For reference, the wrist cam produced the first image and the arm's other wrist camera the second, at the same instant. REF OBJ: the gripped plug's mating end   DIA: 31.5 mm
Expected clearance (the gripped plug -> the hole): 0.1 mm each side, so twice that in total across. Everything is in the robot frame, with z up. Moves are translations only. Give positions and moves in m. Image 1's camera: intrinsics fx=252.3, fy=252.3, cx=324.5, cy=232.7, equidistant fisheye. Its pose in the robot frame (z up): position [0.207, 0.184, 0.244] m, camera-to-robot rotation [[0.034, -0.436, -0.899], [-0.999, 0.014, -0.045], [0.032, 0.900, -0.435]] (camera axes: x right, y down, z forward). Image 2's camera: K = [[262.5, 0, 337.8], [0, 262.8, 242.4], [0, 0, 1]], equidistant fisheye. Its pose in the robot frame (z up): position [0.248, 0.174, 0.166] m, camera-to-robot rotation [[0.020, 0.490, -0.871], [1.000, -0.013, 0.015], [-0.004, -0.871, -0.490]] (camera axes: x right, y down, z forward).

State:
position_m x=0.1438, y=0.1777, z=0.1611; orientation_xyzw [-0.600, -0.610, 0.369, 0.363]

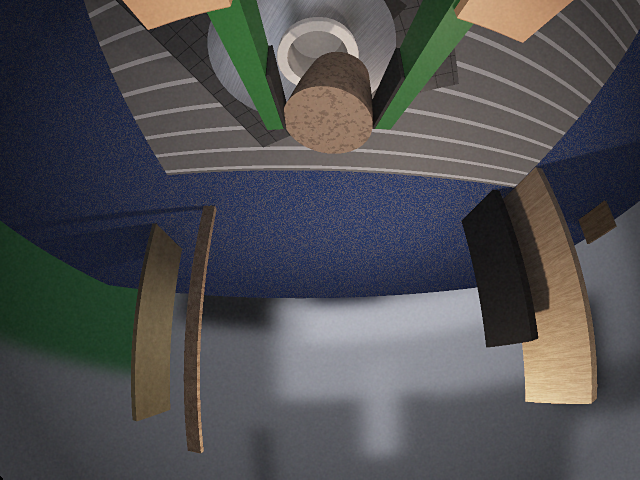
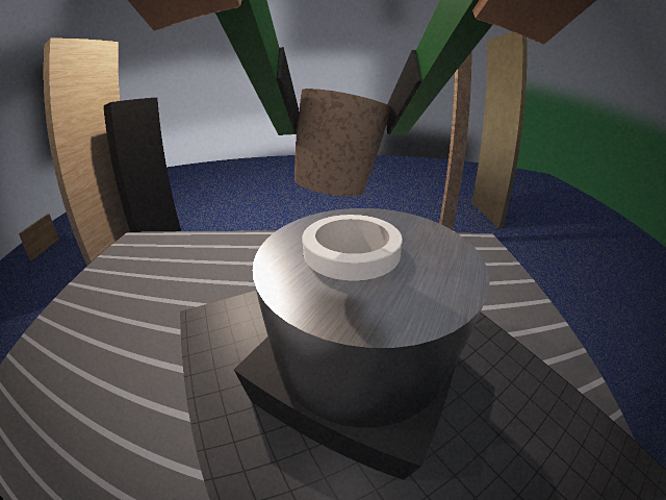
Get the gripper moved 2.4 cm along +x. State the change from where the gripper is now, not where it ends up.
x=0.0240, y=0.0000, z=0.0000

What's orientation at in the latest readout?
[-0.600, -0.610, 0.369, 0.363]

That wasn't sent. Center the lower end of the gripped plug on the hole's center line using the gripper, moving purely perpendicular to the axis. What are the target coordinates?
x=0.1442, y=0.1873, z=0.1611
